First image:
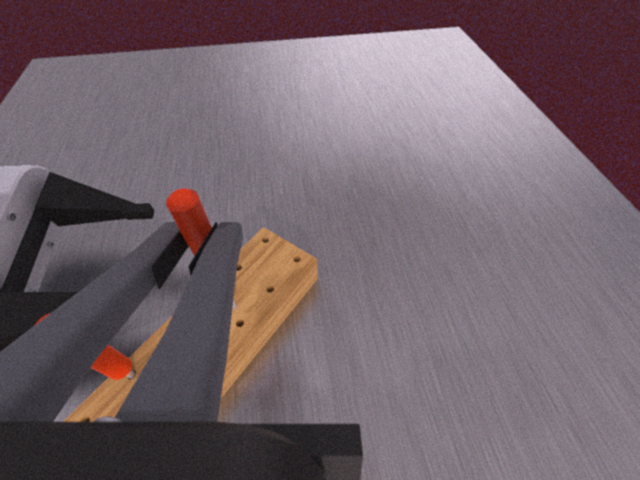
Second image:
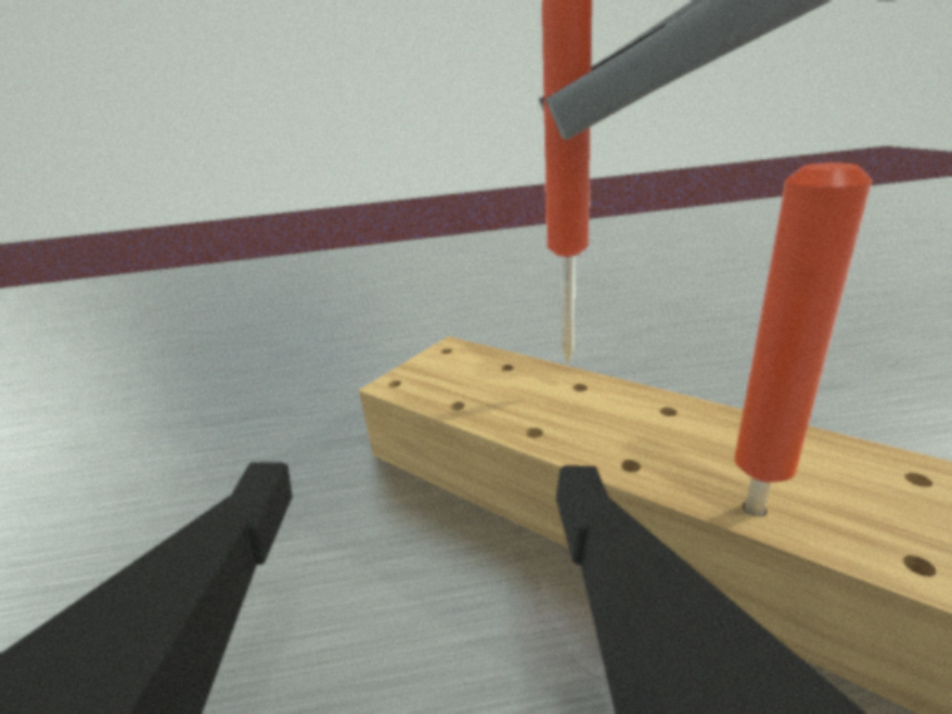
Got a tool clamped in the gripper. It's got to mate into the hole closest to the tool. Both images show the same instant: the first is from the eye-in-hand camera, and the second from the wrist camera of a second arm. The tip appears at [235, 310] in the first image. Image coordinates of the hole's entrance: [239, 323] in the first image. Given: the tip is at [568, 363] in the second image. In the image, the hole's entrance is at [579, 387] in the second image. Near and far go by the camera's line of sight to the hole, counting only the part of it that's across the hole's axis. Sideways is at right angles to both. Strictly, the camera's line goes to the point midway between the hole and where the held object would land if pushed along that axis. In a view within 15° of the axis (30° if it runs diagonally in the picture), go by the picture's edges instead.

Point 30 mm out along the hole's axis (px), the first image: [228, 300]
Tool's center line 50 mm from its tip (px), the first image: [212, 263]
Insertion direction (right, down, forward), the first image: [0.00, 0.59, 0.81]
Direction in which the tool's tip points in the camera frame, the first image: [0.00, 0.59, 0.80]
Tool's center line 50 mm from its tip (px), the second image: [567, 191]
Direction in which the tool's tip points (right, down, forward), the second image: [0.09, 0.89, 0.45]
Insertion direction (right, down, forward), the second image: [0.08, 0.89, 0.45]
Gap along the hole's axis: 9.5 mm
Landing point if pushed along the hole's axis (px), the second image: [568, 390]
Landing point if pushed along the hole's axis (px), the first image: [238, 317]
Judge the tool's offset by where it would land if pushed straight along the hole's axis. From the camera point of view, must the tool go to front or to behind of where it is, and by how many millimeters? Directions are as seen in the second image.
To behind, 1.7 mm
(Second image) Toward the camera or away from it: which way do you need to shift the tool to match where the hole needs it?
Away
